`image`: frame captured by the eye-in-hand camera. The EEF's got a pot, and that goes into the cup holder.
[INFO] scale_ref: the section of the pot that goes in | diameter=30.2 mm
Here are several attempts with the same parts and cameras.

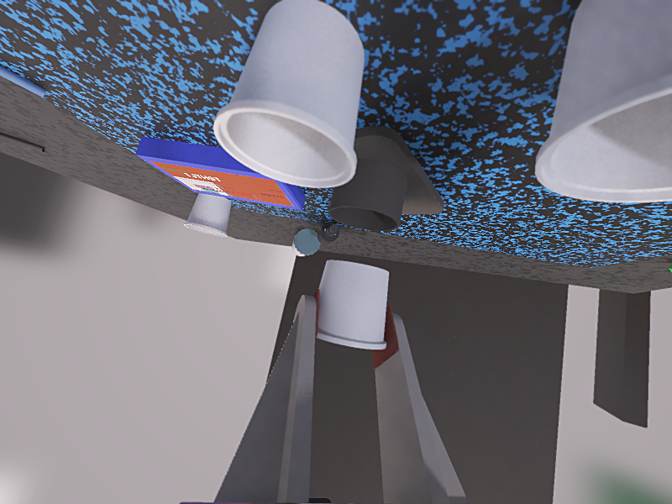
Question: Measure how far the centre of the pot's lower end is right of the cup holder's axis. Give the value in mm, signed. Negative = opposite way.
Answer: +1.7

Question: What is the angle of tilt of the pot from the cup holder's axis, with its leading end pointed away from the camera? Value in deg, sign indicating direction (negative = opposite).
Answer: 0
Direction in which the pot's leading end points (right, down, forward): [0.19, -0.97, 0.15]

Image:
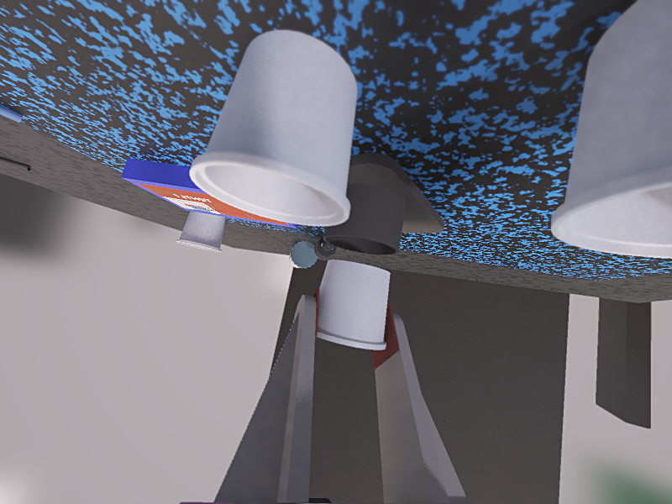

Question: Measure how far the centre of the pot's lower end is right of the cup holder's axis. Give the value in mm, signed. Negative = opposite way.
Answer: +1.1

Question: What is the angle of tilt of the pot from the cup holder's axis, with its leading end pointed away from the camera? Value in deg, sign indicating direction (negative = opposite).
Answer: 0
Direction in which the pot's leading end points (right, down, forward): [0.21, -0.97, 0.16]

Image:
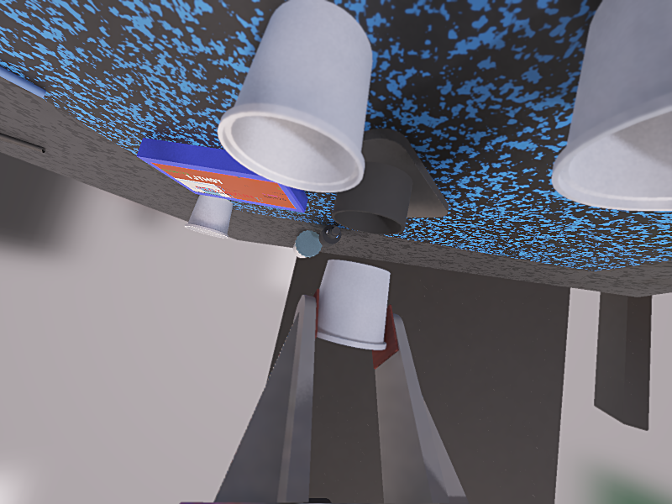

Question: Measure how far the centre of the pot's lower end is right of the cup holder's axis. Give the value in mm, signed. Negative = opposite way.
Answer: 0.0

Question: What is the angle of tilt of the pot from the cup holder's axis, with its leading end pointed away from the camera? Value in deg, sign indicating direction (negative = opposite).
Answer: 0
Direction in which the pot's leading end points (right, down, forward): [0.21, -0.97, 0.16]

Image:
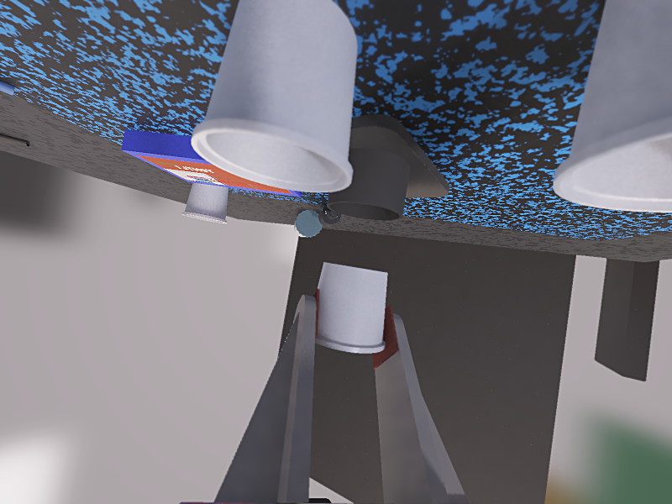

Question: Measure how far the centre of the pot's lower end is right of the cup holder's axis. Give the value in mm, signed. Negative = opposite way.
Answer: +0.2

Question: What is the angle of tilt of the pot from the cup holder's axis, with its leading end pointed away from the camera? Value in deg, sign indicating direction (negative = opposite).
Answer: 0
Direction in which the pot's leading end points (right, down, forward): [0.16, -0.99, 0.04]

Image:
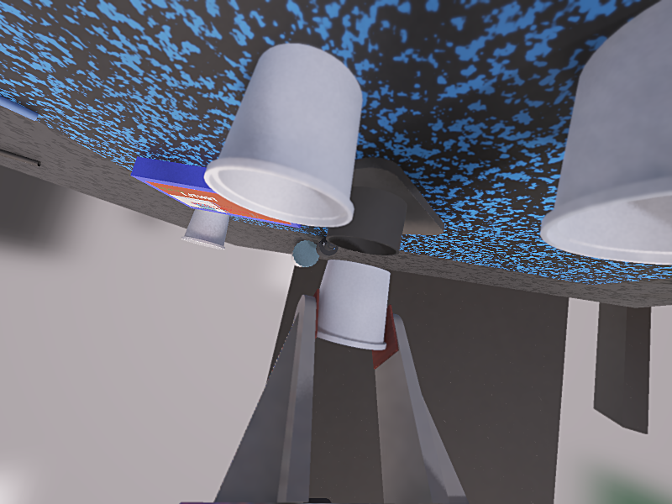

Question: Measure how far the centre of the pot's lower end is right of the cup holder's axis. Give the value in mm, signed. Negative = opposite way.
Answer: +0.5

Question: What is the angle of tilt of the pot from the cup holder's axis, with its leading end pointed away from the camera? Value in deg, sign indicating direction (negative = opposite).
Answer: 0
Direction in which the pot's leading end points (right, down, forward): [0.21, -0.96, 0.16]

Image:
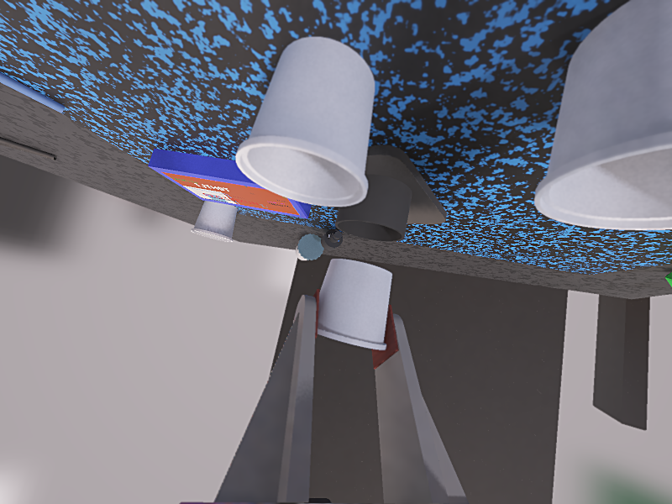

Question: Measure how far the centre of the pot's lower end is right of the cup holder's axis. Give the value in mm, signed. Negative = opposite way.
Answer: -0.4

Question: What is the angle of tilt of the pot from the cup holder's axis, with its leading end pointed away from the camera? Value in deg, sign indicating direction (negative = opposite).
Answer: +3
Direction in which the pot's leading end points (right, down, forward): [0.25, -0.95, 0.20]

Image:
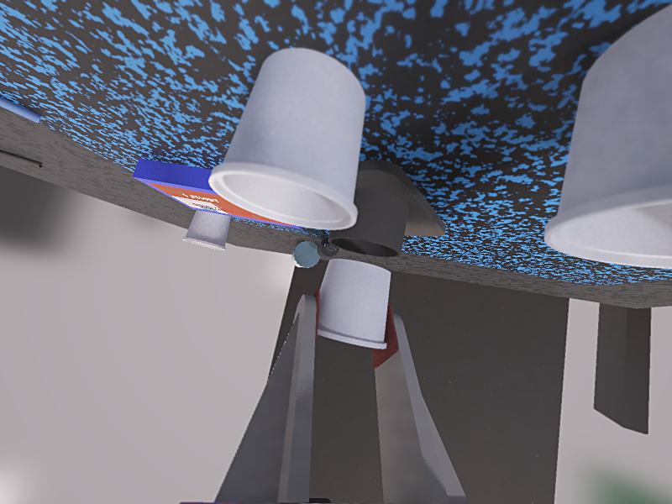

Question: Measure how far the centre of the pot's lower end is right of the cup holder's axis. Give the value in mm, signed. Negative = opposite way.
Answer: -0.1

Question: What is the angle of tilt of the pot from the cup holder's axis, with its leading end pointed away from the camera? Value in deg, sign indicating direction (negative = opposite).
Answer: +3
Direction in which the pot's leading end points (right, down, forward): [0.22, -0.95, 0.20]
